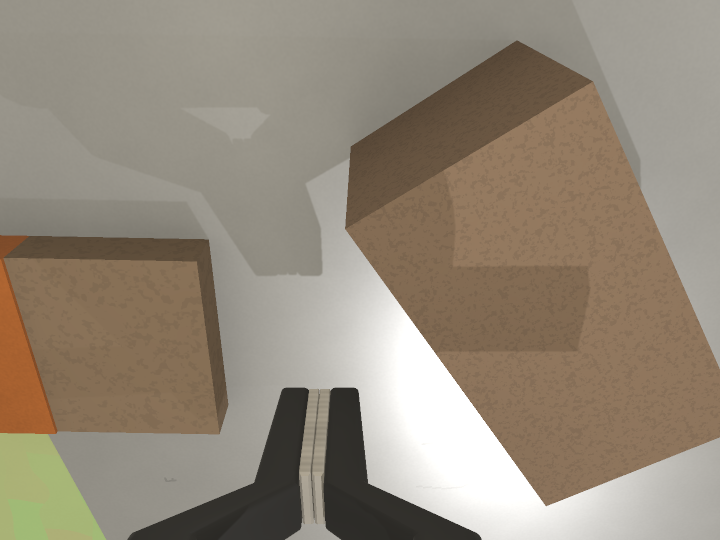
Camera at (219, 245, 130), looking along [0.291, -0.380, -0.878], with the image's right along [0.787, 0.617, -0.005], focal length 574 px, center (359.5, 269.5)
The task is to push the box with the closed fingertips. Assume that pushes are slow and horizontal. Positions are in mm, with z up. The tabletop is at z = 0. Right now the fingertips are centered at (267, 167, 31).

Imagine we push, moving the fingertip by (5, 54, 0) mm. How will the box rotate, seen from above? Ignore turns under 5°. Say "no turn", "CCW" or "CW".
CW

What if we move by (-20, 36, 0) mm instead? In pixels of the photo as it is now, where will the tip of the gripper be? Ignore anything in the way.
(347, 252)

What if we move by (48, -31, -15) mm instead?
(392, 516)
